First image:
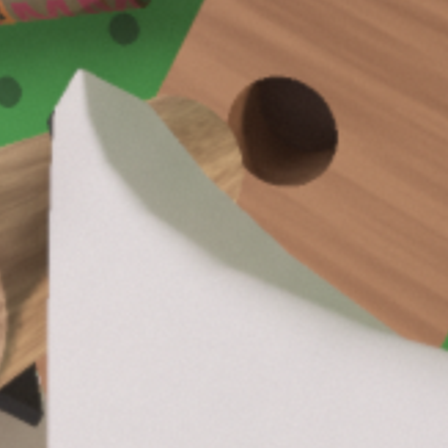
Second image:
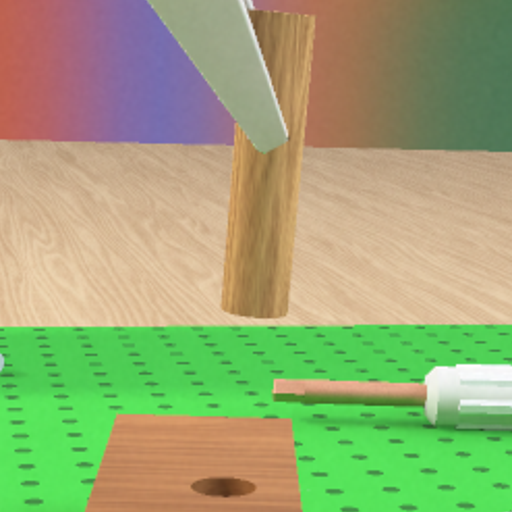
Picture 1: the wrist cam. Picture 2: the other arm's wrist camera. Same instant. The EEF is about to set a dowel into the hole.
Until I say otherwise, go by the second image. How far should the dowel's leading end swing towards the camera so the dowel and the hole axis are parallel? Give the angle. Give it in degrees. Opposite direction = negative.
+1
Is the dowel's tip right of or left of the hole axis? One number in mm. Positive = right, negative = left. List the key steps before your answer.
Leading end at [254, 311], hole at [223, 486]
Gap along the axis ≈ 38.1 mm
Pushed straight in, it lands at [248, 487]
Its miss has a component of 25.0 px right
Scale that way ≈ 4.69 px/mm
Offset = 25.0 / 4.69 = 5.3 mm
So: +5.3
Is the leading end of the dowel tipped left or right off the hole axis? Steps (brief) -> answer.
Leading end at [254, 311]
50 mm back along its center line: [276, 62]
If it were straight, that would be at [262, 61]
The difference has a component of 14.1 px right
At about 5.06 px/mm, that's 14.1 / 5.06 = 2.8 mm
Its rear end leans asin(2.8 / 50) = 3° that way, so its leading end points left
So: Left
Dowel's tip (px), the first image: [175, 164]
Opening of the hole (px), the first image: [281, 131]
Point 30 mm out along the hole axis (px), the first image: [237, 178]
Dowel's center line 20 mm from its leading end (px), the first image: [113, 196]
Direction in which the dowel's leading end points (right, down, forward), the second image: [-0.10, 0.96, 0.28]
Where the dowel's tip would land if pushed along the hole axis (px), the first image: [244, 108]
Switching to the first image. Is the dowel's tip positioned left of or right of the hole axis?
Left
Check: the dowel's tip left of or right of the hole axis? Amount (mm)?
4.7 mm left
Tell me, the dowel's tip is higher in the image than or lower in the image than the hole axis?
Higher
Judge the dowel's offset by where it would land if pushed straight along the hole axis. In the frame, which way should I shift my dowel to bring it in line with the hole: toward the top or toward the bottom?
bottom
